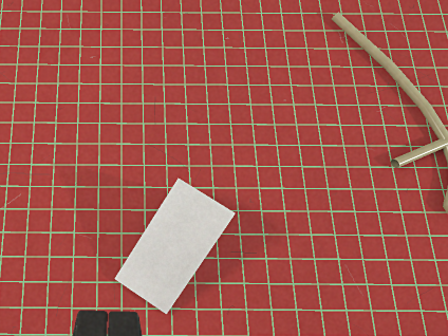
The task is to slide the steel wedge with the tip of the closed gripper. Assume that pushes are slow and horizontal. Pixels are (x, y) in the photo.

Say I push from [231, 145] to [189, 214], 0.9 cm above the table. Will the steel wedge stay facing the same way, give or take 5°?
Yes
